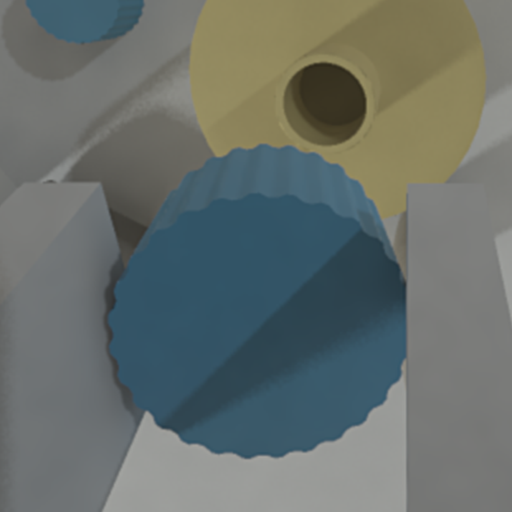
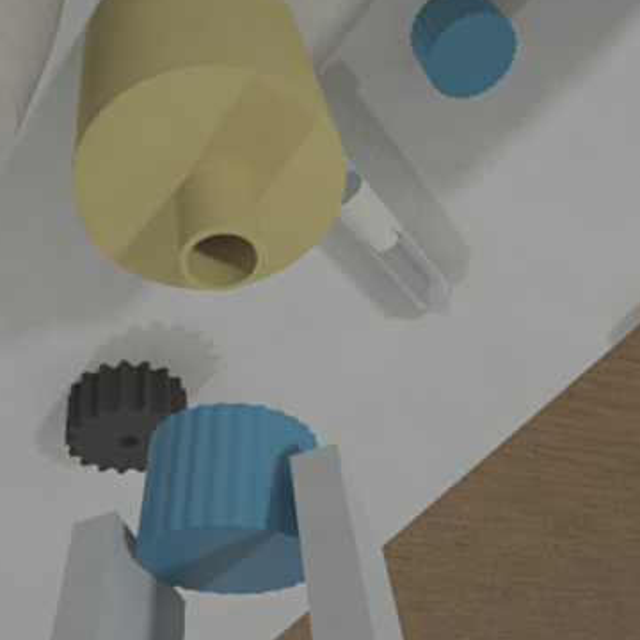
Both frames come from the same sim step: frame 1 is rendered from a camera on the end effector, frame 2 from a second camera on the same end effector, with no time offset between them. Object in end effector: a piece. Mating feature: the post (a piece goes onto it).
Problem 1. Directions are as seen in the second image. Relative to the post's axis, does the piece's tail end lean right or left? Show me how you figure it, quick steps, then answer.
Leading end at x=234, y=447
10 mm back along its center line: x=230, y=520
If it were straight, that would be at x=243, y=517
The difference has a component of 12.9 px left
At about 8.18 px/mm, that's 12.9 / 8.18 = 1.6 mm
Its tail end leans asin(1.6 / 10) = 9° that way, so its leading end points right
Answer: left

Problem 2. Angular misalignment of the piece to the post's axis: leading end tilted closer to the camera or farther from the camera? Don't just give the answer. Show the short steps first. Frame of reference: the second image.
Leading end at x=234, y=447
10 mm back along its center line: x=230, y=520
If it were straight, that would be at x=243, y=517
The difference has a component of 1.9 px farther from the camera
At about 3.83 px/mm, that's 1.9 / 3.83 = 0.5 mm
Its tail end leans asin(0.5 / 10) = 3° that way, so its leading end points closer to the camera
Answer: closer

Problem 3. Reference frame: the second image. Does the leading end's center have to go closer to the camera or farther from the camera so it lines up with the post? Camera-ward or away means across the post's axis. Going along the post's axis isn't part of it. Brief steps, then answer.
Leading end at x=234, y=447, post at x=222, y=261
Gap along the axis ≈ 43.9 mm
Pushed straight on, it lands at x=208, y=233
Its miss has a component of 29.1 px closer to the camera
Scale that way ≈ 4.21 px/mm
Offset = 29.1 / 4.21 = 6.9 mm
Answer: farther

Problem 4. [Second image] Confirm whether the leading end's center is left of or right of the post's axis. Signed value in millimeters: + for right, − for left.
-1.8

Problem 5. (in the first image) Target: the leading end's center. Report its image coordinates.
x=272, y=256

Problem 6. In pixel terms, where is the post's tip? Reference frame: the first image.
x=325, y=105

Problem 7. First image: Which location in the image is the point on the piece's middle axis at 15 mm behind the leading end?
x=267, y=333

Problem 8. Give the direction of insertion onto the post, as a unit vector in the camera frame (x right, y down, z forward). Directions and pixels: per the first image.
[0.00, -0.33, 0.94]

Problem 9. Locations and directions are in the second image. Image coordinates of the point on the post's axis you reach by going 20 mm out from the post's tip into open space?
x=233, y=343

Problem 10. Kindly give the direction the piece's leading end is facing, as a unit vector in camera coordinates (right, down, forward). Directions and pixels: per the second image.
[0.01, -0.76, 0.65]

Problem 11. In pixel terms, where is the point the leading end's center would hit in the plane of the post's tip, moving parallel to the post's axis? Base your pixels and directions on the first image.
x=325, y=149
